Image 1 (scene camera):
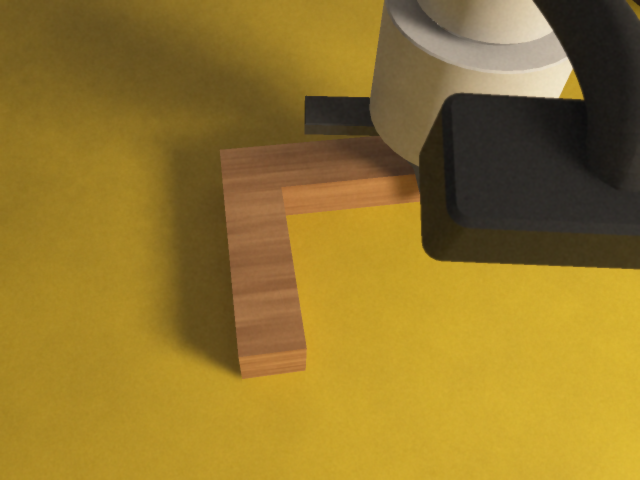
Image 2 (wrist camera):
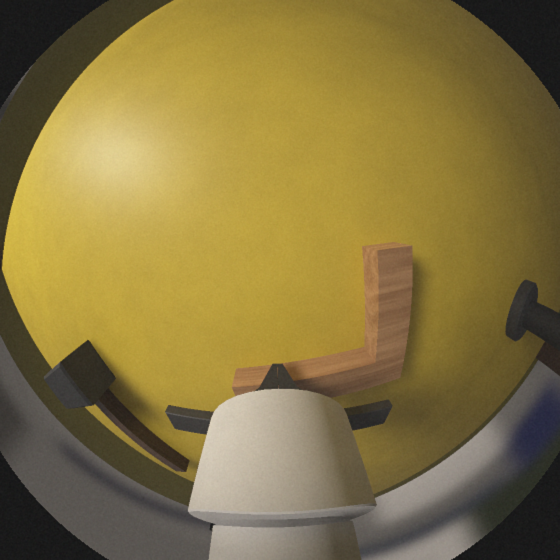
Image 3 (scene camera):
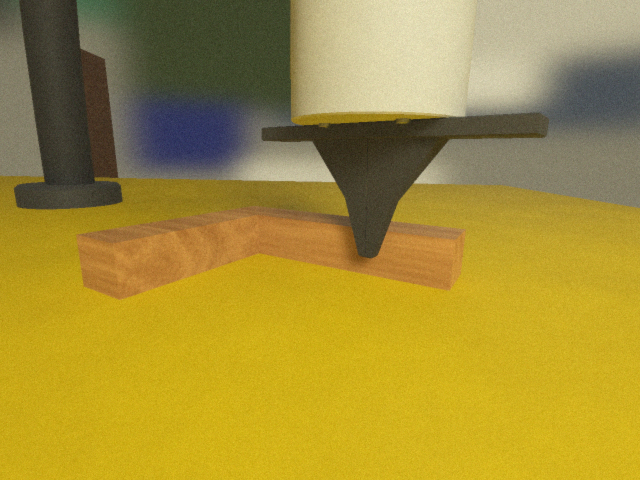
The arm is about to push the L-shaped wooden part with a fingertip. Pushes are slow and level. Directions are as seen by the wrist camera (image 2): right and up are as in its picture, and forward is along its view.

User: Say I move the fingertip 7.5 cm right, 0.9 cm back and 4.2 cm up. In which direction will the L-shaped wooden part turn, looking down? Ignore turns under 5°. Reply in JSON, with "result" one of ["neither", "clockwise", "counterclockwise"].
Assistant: {"result": "clockwise"}

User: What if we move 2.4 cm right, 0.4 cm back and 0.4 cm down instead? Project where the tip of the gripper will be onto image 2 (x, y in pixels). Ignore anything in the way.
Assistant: [313, 372]
